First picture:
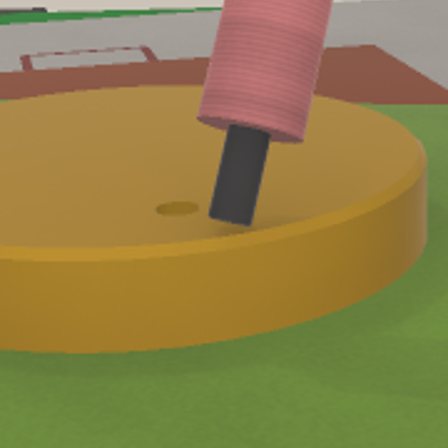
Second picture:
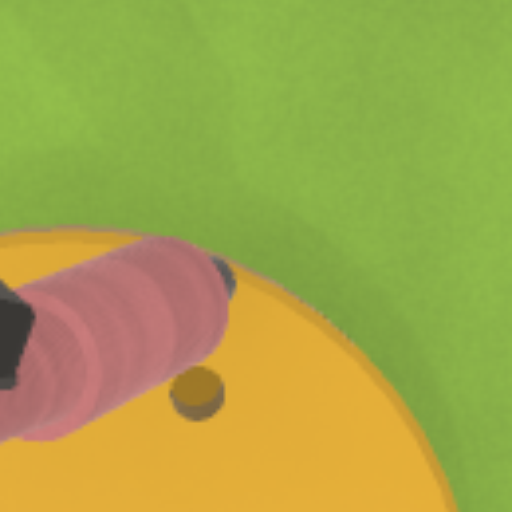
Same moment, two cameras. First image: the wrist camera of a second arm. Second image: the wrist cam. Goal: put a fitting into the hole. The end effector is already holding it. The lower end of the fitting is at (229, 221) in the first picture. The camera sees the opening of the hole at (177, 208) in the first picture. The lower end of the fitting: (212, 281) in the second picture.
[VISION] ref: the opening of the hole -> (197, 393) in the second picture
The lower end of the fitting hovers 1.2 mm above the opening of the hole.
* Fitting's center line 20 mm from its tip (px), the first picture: (270, 37)
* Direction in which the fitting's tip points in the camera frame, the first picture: [-0.21, 0.95, -0.25]
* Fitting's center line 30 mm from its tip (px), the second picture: (53, 355)
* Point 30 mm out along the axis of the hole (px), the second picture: (209, 447)
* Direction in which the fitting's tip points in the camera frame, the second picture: [0.36, -0.20, 0.91]
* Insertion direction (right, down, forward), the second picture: [-0.08, -0.10, 0.99]
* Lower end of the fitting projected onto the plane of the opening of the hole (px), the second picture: (212, 280)
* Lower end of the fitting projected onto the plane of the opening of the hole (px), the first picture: (229, 232)
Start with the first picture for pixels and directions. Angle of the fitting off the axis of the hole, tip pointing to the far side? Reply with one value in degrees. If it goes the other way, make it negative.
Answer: -22
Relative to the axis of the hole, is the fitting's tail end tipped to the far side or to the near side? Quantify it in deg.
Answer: Far side, 22 deg
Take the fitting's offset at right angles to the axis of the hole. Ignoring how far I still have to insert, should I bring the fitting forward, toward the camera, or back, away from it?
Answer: I should bring it back.
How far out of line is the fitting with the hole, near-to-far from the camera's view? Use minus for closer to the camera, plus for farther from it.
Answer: -8.7 mm
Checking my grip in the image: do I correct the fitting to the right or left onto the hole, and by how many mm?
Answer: Left, 5.5 mm
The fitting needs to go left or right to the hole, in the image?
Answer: Left
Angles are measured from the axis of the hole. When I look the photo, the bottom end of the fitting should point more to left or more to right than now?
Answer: right
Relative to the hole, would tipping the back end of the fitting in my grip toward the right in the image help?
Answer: No
